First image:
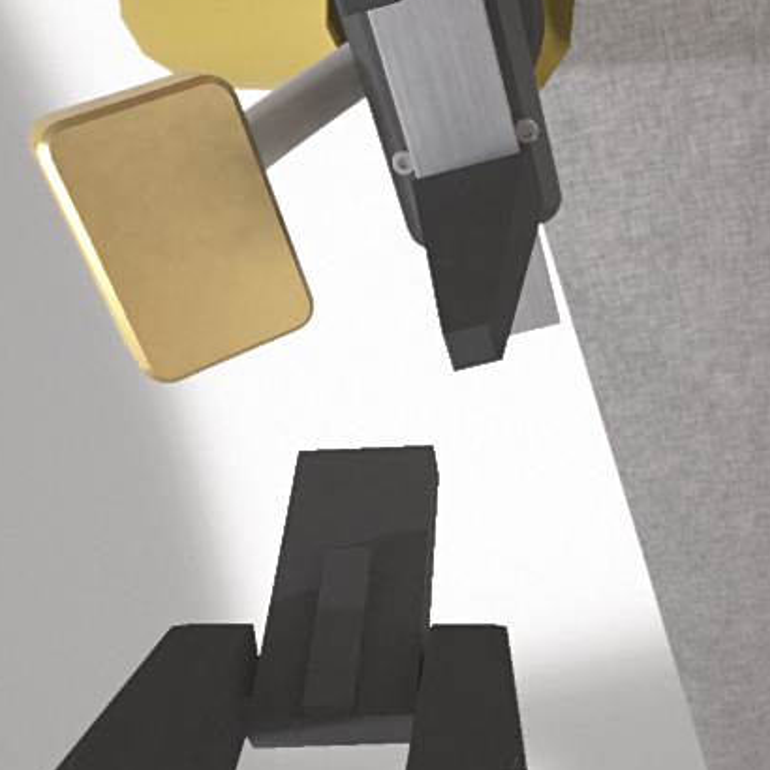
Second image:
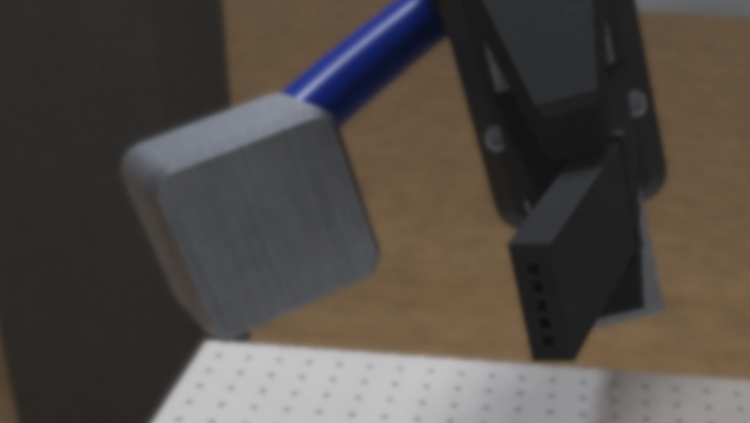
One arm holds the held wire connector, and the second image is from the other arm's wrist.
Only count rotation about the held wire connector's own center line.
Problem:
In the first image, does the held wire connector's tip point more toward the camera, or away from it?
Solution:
away
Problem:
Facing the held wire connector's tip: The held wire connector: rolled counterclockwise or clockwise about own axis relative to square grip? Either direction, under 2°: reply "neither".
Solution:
clockwise
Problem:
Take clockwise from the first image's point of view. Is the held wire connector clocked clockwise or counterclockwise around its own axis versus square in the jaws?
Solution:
counterclockwise
